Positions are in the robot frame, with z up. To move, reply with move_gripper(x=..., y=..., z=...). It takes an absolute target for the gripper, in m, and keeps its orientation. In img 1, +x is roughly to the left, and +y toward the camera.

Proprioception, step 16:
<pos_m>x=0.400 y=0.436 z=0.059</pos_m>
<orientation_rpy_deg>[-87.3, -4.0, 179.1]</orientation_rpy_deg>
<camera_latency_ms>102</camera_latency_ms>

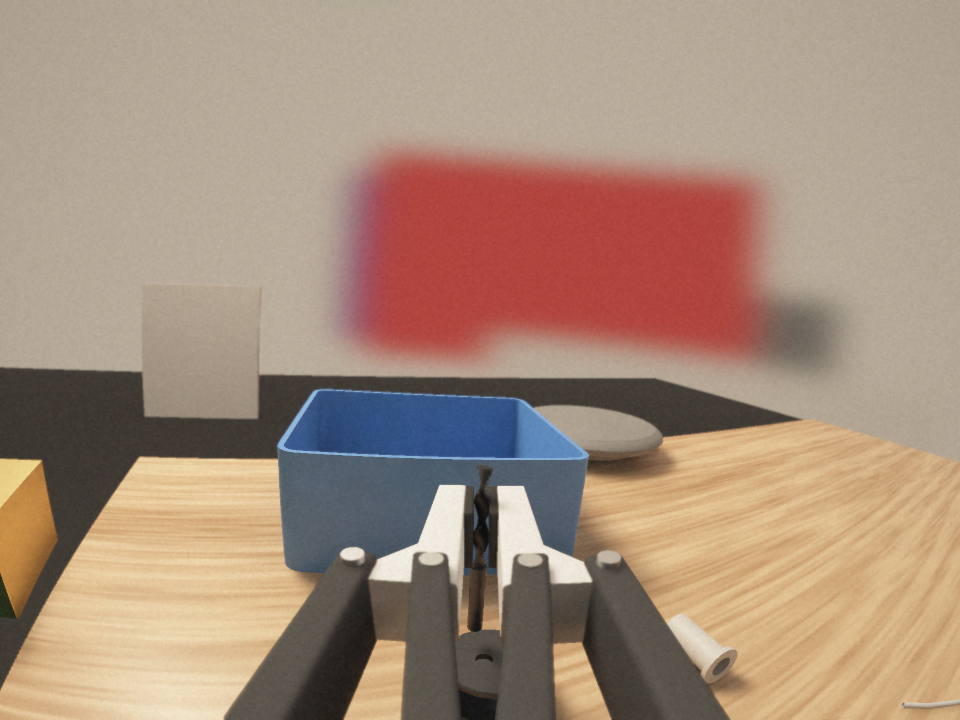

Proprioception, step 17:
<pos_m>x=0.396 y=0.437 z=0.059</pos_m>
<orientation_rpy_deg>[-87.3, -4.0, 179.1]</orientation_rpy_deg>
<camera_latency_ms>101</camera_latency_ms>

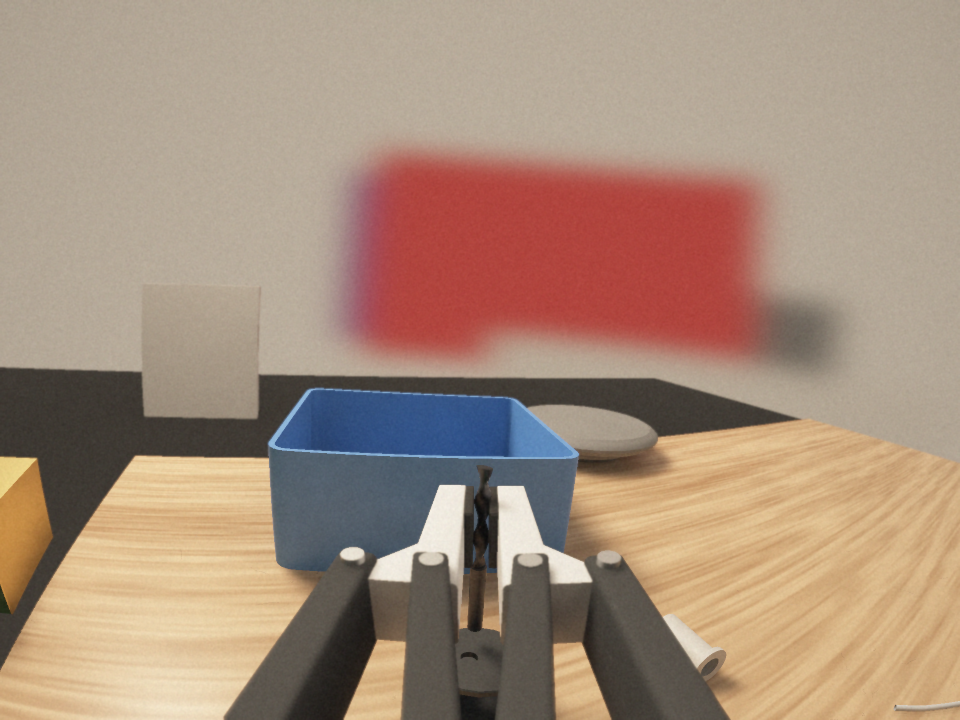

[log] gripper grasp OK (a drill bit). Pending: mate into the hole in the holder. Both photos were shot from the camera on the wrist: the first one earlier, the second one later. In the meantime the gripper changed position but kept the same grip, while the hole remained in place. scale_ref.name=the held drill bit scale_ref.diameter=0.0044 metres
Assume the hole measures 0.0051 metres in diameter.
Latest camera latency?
101 ms
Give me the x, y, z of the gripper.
x=0.396 y=0.437 z=0.059
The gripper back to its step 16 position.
move_gripper(x=0.400, y=0.436, z=0.059)
